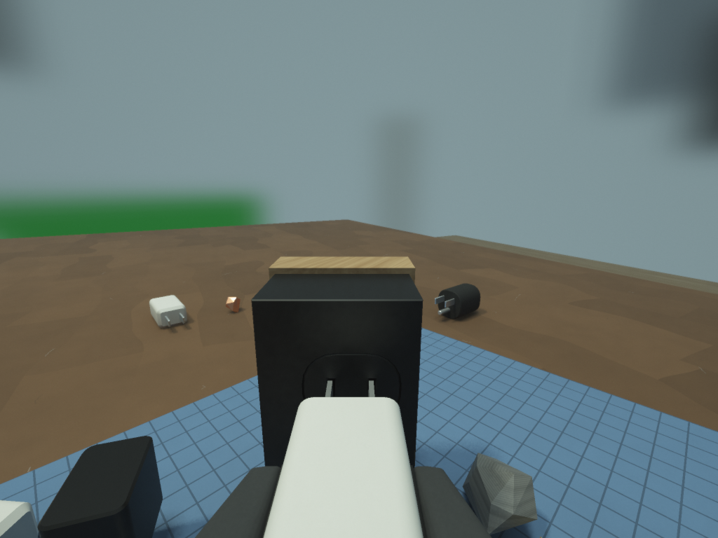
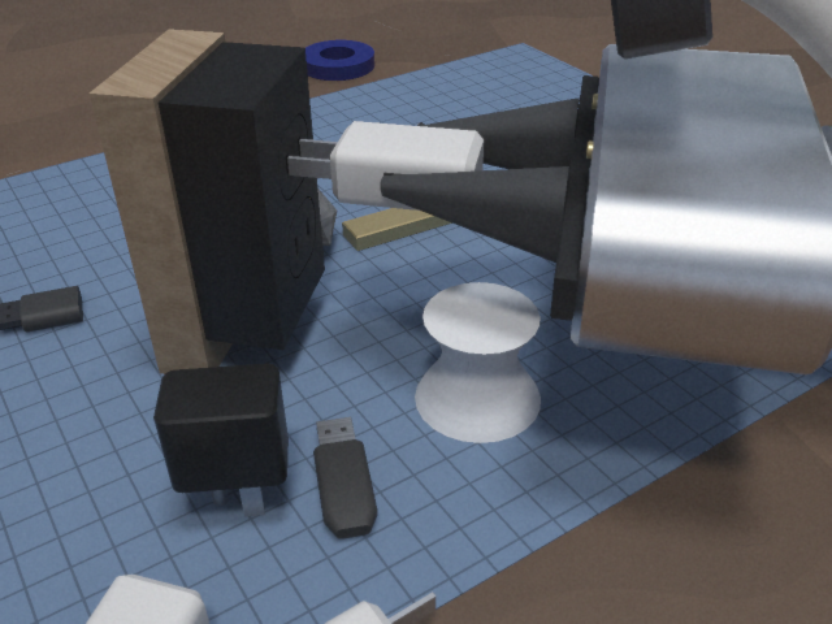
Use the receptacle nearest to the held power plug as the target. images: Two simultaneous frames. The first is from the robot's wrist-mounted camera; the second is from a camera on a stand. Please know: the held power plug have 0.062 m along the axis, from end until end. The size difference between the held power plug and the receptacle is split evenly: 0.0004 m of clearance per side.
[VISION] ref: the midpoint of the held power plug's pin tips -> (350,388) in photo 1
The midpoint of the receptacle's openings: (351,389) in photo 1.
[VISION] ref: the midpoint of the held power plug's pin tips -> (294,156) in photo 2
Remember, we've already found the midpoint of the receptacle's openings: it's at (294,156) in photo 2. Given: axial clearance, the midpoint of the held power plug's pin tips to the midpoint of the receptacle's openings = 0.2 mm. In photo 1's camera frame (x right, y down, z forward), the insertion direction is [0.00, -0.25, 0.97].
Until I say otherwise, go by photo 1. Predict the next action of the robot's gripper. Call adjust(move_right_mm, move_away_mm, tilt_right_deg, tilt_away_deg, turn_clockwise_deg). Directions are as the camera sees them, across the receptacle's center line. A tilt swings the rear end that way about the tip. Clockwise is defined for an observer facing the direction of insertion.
adjust(0.3, 0.2, 0, 0, 0)
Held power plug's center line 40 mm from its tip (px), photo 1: (346,506)
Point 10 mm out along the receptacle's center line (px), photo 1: (350,409)
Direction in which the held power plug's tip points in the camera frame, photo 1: [0.00, -0.25, 0.97]
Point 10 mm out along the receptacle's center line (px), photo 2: (322,159)
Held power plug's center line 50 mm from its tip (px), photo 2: (441,169)
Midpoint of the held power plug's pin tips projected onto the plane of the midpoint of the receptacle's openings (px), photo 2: (293,156)
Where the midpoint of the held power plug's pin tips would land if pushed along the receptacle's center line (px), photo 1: (350,388)
